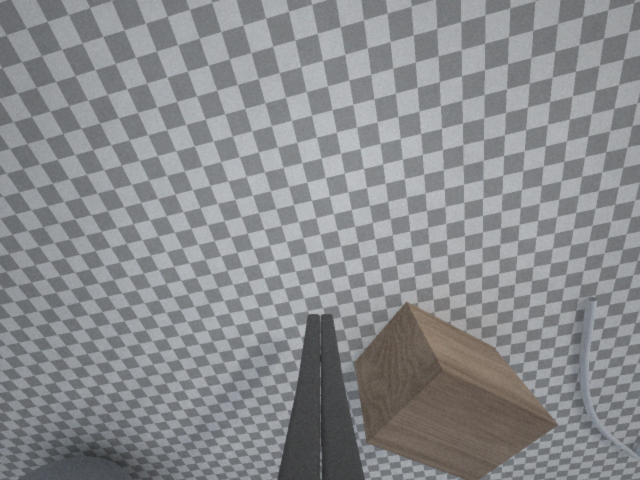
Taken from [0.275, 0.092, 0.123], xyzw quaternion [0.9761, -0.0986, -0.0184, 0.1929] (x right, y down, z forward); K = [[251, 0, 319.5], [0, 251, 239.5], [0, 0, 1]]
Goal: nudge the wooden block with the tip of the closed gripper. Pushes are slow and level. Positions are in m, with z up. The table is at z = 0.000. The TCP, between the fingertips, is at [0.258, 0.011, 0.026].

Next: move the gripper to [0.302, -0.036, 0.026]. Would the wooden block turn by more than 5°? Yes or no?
No

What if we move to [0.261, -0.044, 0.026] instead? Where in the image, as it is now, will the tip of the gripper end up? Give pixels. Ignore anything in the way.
[344, 396]

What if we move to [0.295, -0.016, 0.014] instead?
[394, 334]

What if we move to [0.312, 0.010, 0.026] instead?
[432, 304]

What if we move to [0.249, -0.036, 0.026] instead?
[320, 390]

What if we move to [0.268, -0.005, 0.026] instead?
[345, 343]

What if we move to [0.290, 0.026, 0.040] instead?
[389, 302]
